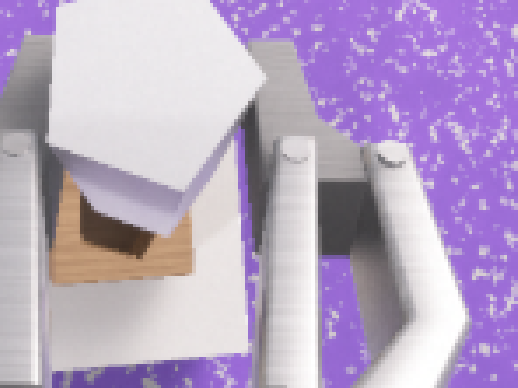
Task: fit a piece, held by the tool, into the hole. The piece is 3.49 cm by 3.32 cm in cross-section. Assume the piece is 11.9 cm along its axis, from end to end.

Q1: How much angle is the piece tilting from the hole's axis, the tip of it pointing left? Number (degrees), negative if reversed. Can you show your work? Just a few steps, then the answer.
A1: Tip at [149, 173]
50 mm back along its center line: [149, 145]
If it were straight, that would be at [185, 169]
The difference has a component of 34.9 px left
At about 4.26 px/mm, that's 34.9 / 4.26 = 8.2 mm
Its back end leans asin(8.2 / 50) = 9° that way, so its tip points right
So: -9
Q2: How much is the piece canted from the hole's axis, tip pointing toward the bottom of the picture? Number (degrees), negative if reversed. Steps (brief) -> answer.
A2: Tip at [149, 173]
50 mm back along its center line: [149, 145]
If it were straight, that would be at [185, 169]
The difference has a component of 24.0 px toward the top of the picture
At about 4.43 px/mm, that's 24.0 / 4.43 = 5.4 mm
Its back end leans asin(5.4 / 50) = 6° that way, so its tip points toward the bottom of the picture
So: 6
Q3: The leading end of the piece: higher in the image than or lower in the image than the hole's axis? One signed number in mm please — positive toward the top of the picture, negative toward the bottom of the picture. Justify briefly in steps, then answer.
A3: Tip at [149, 173], hole at [122, 209]
Gap along the axis ≈ 71.8 mm
Pushed straight in, it lands at [118, 176]
Its miss has a component of 32.8 px toward the top of the picture
Scale that way ≈ 2.83 px/mm
Offset = 32.8 / 2.83 = 11.6 mm
So: 11.6
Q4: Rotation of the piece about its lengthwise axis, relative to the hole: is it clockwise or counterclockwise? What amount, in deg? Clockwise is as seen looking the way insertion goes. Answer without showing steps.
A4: clockwise, 5 deg
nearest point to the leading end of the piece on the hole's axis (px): [156, 215]
